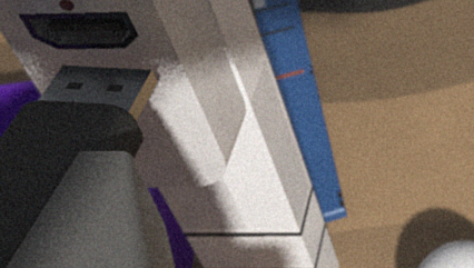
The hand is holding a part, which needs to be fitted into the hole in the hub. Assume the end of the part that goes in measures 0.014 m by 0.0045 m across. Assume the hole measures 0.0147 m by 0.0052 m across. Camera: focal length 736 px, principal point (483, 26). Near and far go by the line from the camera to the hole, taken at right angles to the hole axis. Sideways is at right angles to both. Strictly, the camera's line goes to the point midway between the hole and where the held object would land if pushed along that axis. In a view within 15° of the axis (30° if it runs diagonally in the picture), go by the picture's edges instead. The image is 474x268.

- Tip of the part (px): (112, 76)
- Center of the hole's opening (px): (82, 31)
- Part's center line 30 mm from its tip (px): (5, 252)
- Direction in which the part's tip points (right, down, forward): [0.07, -0.68, 0.73]
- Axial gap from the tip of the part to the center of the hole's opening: 3.9 mm
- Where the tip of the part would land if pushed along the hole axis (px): (123, 58)
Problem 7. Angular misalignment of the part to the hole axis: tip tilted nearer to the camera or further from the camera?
Nearer
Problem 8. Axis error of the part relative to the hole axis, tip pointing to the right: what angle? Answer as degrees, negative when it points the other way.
1
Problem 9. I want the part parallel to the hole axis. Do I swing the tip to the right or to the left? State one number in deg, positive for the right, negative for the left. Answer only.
-1
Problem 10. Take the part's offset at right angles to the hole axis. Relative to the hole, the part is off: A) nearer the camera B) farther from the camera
B
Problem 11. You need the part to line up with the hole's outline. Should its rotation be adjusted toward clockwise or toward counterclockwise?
It should be adjusted toward counterclockwise.
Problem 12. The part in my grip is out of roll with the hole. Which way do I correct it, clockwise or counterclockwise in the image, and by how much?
Counterclockwise, by 3°.
